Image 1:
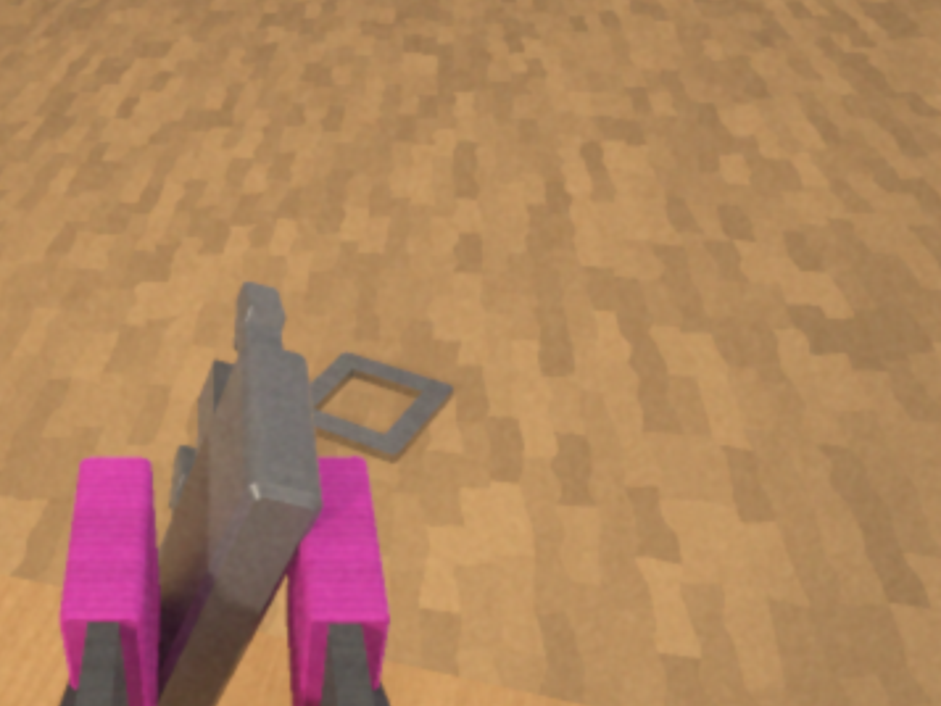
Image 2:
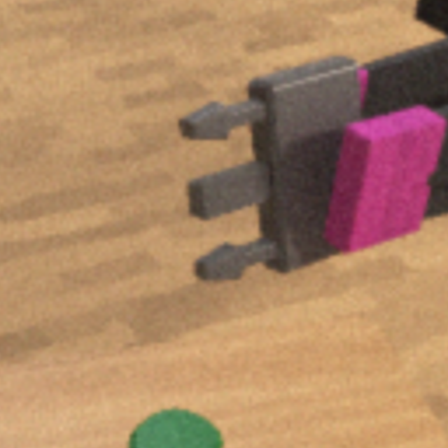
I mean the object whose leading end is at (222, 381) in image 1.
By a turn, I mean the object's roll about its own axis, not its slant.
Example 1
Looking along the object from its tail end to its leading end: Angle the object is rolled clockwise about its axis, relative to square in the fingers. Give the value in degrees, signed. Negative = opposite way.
+18
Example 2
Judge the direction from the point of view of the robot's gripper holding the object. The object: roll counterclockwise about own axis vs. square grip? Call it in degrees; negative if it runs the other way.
-18
